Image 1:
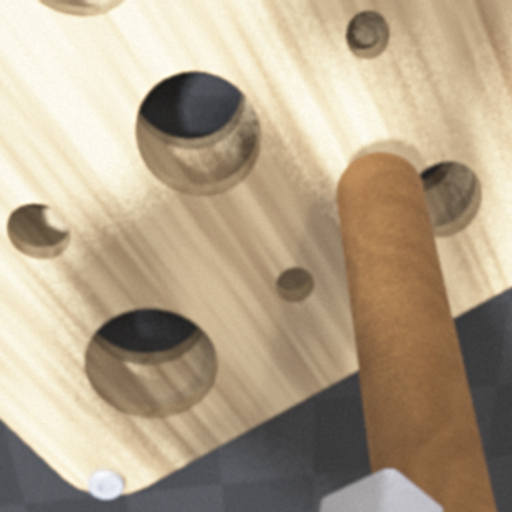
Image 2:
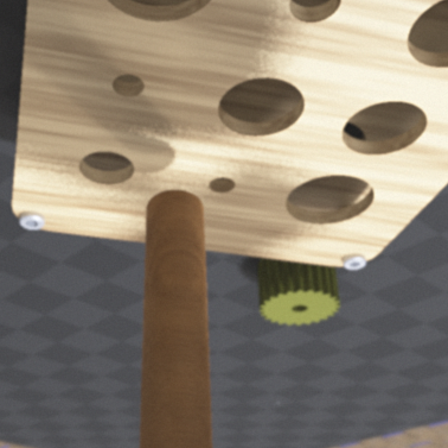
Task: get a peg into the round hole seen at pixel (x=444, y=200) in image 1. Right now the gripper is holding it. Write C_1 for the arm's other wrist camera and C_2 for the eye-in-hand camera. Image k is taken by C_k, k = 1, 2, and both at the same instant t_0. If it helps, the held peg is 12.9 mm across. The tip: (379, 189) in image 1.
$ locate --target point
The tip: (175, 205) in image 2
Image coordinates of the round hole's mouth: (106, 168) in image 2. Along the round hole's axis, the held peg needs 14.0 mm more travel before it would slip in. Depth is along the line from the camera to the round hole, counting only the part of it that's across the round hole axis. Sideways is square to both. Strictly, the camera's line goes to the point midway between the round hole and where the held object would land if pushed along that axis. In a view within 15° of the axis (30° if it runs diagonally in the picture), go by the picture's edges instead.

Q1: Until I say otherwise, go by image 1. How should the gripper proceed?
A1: Tilt the peg's tail end 9° to the right, pivoting on its tip. Move the peg 8.1 mm to the right and 15.1 mm away from the viewer. Then slide it straight in.
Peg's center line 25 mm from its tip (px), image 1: (397, 292)
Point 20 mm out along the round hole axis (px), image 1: (478, 259)
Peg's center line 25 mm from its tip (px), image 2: (175, 296)
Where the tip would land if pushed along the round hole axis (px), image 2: (175, 155)
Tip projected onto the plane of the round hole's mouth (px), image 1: (359, 149)
